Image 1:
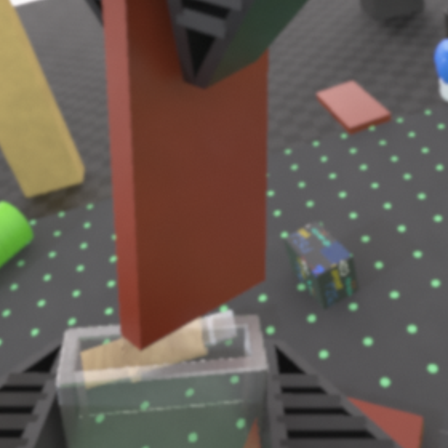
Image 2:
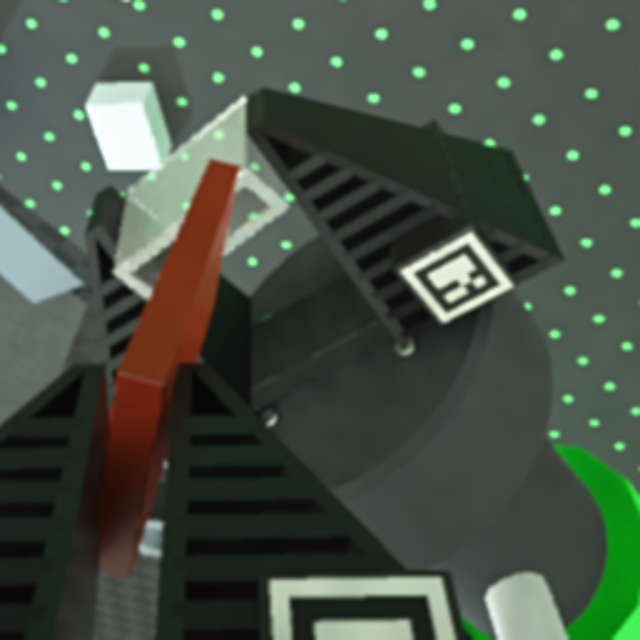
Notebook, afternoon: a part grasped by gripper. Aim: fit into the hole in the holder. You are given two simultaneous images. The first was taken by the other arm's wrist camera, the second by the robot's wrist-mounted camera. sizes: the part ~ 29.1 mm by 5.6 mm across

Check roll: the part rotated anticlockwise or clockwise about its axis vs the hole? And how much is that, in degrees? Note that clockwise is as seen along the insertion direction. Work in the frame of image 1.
38° anticlockwise

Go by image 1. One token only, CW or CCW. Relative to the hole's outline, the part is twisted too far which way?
CCW

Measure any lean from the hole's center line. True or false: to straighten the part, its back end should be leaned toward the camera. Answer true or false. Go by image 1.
true

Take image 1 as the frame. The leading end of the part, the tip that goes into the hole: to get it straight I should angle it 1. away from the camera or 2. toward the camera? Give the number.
1

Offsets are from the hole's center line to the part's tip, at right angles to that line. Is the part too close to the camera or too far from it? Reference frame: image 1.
Too far

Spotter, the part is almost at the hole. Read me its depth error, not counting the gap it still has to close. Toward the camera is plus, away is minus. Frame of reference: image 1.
-3.2 mm

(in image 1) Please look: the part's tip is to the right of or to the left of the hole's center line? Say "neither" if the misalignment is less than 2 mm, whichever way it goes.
right

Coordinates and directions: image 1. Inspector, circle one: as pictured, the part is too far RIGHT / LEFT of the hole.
Right

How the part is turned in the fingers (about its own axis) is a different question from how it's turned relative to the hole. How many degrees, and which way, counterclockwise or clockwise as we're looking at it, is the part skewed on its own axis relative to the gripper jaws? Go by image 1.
10 degrees clockwise

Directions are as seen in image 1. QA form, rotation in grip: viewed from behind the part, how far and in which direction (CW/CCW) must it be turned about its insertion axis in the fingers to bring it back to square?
10° CCW

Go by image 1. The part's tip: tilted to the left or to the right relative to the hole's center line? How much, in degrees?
0°

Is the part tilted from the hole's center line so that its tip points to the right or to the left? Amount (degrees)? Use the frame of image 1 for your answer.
0°
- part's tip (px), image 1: [198, 306]
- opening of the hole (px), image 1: [164, 347]
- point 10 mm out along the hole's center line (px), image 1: [162, 305]
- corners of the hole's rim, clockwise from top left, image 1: [79, 338], [246, 325], [251, 355], [74, 370]
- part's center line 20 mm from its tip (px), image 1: [197, 201]
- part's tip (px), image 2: [211, 234]
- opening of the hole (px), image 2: [199, 241]
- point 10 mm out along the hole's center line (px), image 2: [197, 278]
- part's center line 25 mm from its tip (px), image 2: [181, 317]
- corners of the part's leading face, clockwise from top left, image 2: [209, 157], [240, 165], [213, 306], [183, 299]
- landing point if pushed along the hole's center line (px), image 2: [212, 213]
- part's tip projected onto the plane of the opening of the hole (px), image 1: [198, 330]

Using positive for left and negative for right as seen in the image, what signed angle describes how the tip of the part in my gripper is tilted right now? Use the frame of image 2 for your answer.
-10°

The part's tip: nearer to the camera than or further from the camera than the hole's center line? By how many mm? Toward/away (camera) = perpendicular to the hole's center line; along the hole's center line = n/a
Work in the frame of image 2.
6.7 mm nearer

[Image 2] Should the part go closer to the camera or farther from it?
Farther

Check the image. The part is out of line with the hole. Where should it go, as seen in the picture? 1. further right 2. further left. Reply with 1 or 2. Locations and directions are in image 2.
2

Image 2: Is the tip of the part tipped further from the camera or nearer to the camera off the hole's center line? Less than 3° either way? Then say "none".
further

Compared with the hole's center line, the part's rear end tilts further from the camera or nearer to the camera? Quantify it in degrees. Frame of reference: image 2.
9° nearer
